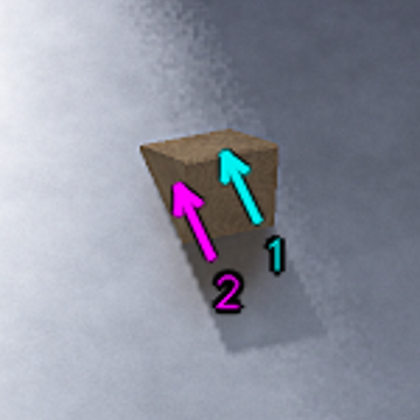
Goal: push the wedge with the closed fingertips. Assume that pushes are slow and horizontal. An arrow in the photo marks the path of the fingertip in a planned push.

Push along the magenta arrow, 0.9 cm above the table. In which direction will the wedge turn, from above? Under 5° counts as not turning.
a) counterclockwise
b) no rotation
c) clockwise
c
